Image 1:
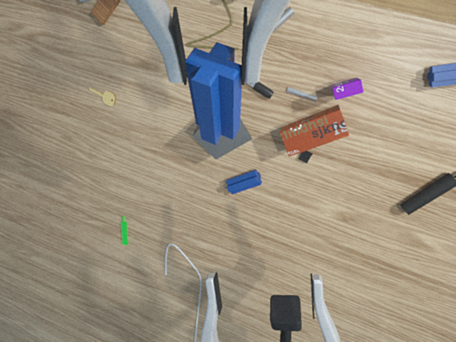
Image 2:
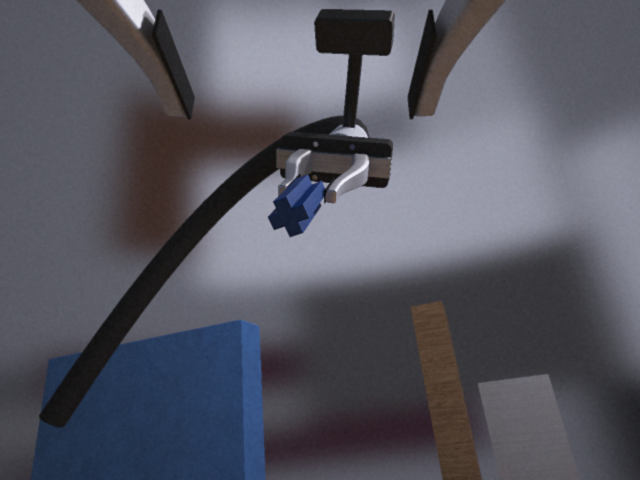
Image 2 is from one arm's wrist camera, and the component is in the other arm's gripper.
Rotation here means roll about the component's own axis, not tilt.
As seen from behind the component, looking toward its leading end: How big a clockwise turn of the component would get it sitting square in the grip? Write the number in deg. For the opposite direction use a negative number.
-26

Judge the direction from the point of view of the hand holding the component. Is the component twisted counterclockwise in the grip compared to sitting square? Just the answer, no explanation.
no

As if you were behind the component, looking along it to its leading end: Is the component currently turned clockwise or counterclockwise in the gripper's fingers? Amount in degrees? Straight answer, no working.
clockwise, 26°

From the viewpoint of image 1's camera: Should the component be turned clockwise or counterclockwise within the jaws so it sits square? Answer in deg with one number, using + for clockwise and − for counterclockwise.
-26
